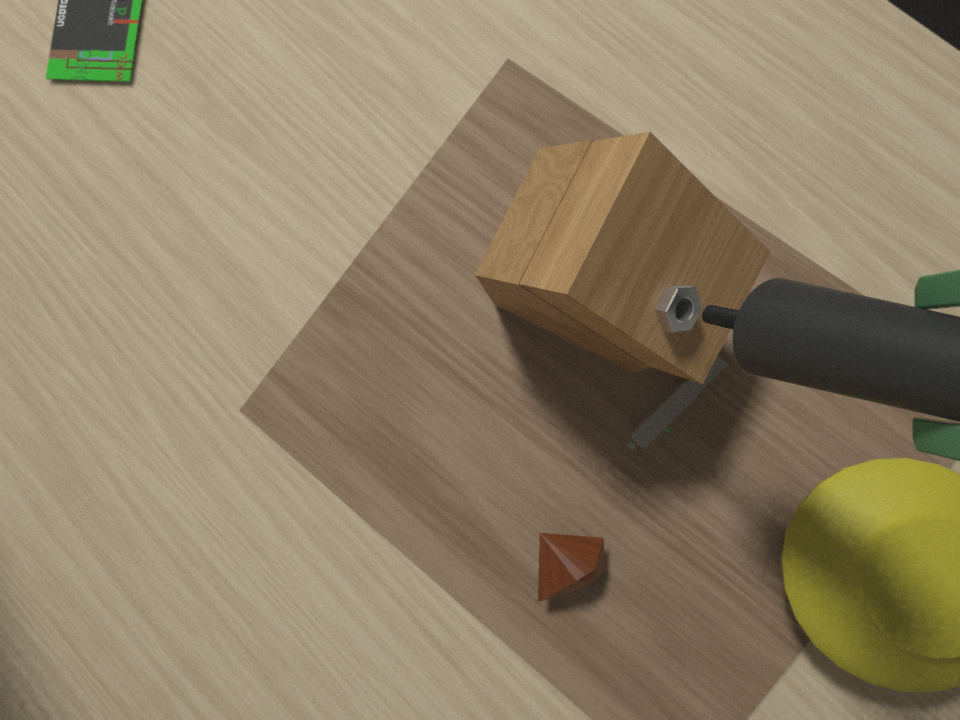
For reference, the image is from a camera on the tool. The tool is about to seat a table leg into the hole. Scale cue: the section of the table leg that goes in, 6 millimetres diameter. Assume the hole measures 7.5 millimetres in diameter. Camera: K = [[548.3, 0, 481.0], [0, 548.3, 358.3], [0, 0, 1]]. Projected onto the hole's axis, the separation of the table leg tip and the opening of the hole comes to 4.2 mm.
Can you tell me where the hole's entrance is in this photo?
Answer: (684, 310)

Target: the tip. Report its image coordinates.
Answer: (708, 313)

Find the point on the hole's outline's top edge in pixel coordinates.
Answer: (687, 298)

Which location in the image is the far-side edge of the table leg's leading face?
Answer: (715, 315)

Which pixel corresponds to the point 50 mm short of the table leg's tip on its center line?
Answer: (866, 349)

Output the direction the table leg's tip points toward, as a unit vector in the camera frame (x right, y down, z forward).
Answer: [-0.38, -0.24, 0.90]

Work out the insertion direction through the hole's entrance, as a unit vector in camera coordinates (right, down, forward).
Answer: [-0.46, -0.23, 0.86]

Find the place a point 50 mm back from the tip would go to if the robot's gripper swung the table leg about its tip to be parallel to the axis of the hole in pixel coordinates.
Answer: (878, 347)

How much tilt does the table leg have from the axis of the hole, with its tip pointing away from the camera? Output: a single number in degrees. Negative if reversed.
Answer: 5

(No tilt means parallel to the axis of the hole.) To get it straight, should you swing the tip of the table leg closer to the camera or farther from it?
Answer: closer

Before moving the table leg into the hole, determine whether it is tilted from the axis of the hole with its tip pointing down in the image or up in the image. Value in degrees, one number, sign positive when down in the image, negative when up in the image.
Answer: -1

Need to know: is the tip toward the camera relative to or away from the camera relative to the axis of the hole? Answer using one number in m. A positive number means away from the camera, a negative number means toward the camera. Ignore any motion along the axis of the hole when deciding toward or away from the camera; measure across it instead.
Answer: 0.006
